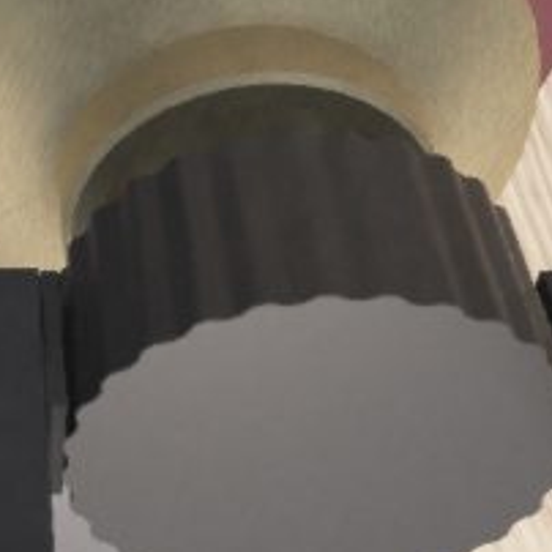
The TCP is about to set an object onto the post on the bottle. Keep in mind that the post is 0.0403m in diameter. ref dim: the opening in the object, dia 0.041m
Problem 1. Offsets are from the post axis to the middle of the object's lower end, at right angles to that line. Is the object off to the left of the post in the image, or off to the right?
It's off to the right.

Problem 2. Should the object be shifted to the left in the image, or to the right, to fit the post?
It should be shifted to the left.

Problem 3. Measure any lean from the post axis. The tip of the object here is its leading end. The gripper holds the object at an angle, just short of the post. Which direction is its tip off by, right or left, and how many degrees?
Right, 2.0 degrees

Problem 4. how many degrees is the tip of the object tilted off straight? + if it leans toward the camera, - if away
+5.7°

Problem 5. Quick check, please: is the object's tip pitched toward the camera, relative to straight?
Yes
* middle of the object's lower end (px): (283, 295)
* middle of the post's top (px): (255, 233)
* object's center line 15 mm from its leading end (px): (308, 422)
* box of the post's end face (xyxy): [70, 84, 442, 363]
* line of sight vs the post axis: 42.4°
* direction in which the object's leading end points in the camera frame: [0.01, -0.64, 0.76]
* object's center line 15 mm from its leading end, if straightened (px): (312, 411)
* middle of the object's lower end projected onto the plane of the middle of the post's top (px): (268, 234)
